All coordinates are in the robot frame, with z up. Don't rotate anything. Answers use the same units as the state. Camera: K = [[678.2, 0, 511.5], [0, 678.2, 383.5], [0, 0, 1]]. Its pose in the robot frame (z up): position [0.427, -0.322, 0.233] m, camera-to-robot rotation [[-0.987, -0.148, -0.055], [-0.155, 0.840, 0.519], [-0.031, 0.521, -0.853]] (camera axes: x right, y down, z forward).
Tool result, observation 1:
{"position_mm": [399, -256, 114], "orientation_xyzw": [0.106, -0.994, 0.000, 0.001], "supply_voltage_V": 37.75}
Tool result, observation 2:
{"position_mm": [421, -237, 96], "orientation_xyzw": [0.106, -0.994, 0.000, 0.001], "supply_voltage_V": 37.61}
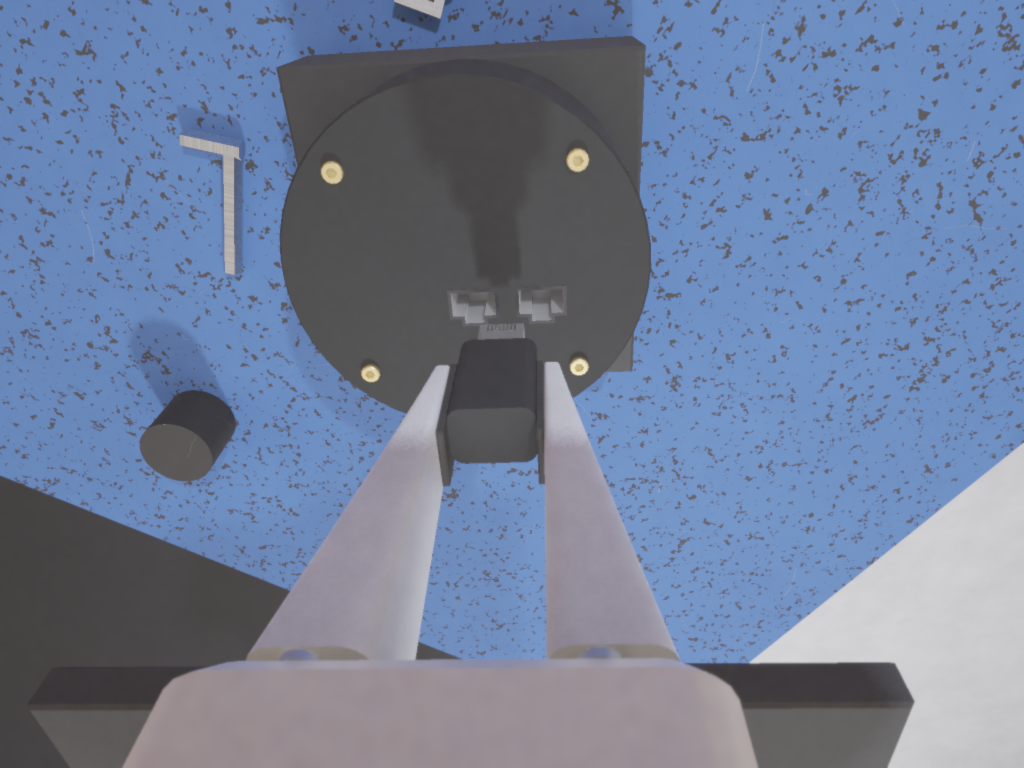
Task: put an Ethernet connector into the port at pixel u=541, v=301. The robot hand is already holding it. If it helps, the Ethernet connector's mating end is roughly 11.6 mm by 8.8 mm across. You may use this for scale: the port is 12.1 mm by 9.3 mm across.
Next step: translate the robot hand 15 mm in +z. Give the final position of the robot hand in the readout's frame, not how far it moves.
[421, -237, 111]

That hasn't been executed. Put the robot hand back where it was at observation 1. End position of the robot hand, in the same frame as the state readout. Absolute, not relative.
[399, -256, 114]
